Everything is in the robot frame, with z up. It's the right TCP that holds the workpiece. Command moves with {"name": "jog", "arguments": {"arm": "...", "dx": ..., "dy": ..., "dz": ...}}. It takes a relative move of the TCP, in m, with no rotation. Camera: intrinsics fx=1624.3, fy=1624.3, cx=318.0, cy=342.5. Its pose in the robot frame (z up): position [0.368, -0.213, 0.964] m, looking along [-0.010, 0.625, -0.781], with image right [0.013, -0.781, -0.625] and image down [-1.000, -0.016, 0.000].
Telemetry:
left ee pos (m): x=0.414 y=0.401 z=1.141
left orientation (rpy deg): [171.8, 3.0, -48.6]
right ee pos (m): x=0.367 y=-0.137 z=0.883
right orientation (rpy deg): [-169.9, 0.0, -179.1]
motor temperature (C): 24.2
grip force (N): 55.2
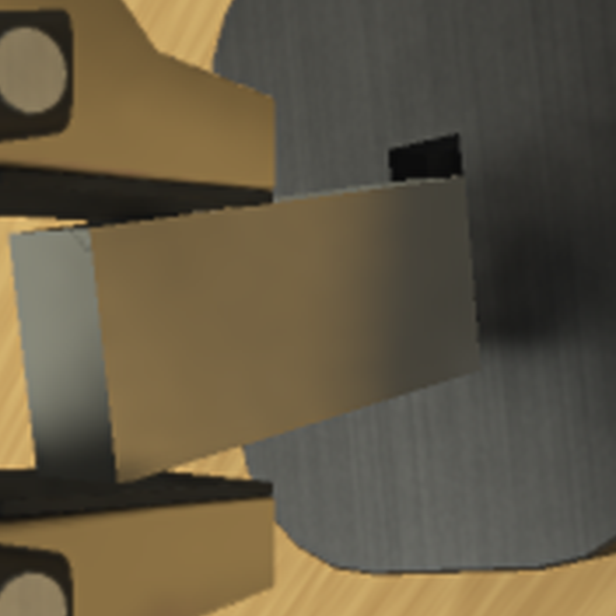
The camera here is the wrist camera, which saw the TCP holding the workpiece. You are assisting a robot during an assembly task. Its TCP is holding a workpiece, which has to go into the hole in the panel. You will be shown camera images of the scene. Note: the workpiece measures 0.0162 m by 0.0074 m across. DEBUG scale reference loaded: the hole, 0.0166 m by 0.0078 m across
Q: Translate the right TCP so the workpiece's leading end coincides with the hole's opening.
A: {"name": "jog", "arguments": {"arm": "right", "dx": 0.004, "dy": 0.004, "dz": -0.006}}
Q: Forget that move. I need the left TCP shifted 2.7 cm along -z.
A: {"name": "jog", "arguments": {"arm": "left", "dx": 0.000, "dy": 0.000, "dz": -0.027}}
